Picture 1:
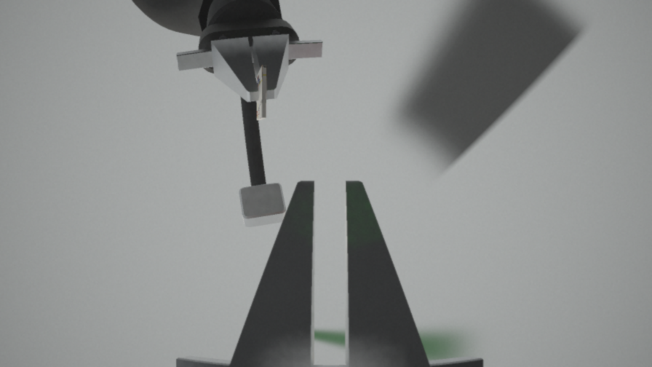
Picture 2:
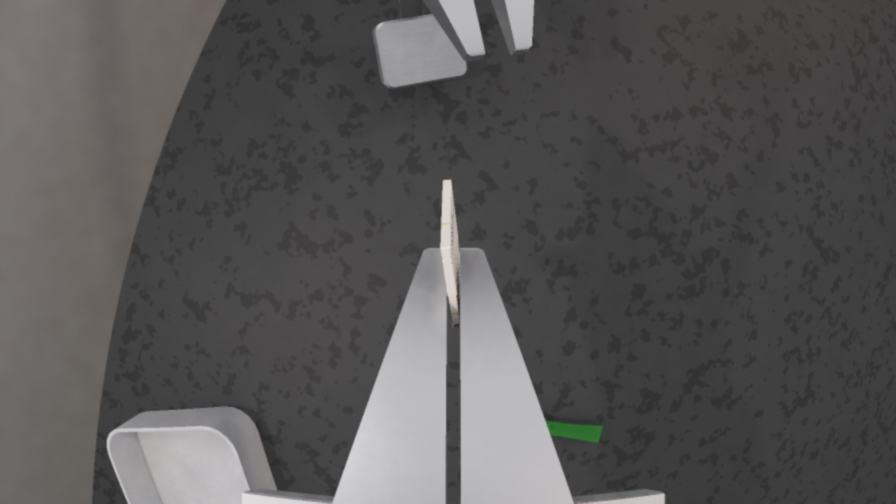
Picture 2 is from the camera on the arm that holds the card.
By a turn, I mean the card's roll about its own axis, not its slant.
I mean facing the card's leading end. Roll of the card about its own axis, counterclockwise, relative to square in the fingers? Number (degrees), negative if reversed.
-6
